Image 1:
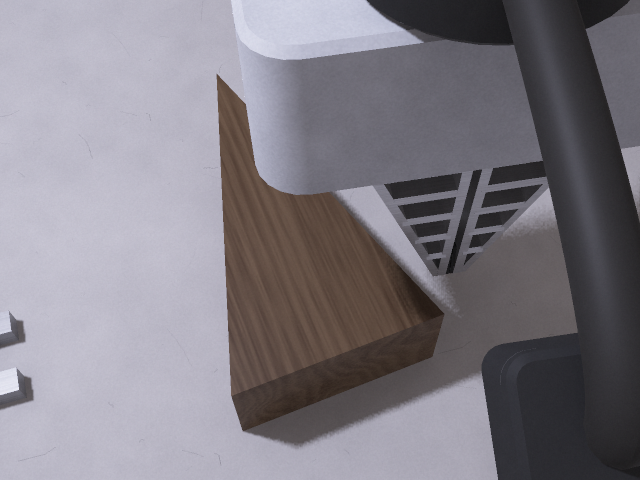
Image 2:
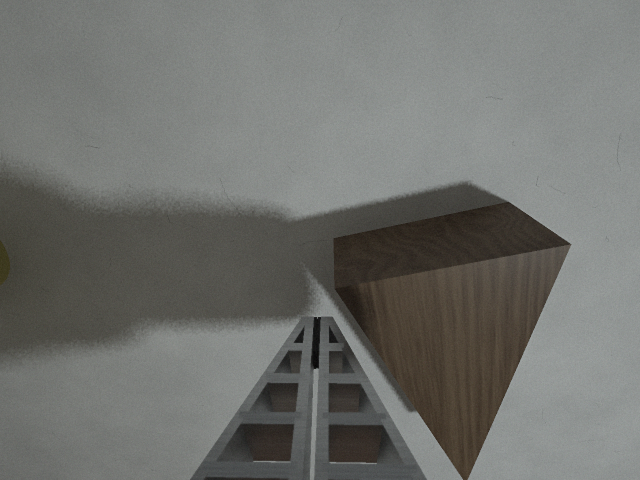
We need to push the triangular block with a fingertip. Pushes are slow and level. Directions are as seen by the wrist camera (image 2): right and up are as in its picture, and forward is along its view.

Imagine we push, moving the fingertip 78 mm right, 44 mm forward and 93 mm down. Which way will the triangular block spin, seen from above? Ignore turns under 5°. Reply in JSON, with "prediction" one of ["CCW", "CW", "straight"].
{"prediction": "straight"}

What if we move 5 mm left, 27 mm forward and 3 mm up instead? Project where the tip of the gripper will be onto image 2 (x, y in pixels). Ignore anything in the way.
(307, 304)

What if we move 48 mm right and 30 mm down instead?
(437, 400)

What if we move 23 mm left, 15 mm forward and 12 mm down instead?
(266, 343)

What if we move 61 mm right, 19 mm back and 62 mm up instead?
(495, 159)
